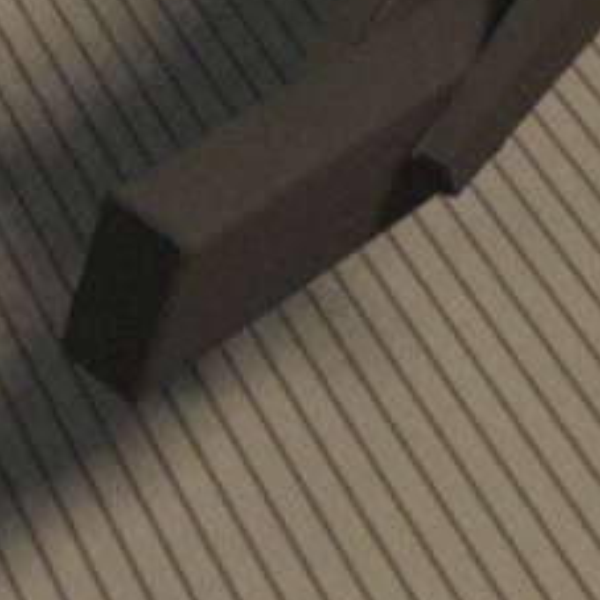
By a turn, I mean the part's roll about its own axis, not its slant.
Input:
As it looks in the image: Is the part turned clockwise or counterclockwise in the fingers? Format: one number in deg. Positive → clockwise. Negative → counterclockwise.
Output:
11

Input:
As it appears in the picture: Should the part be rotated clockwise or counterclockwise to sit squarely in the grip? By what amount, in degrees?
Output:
Counterclockwise, 11°

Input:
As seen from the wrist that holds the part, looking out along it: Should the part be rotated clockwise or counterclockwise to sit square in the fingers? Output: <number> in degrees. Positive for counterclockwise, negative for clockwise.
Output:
-11
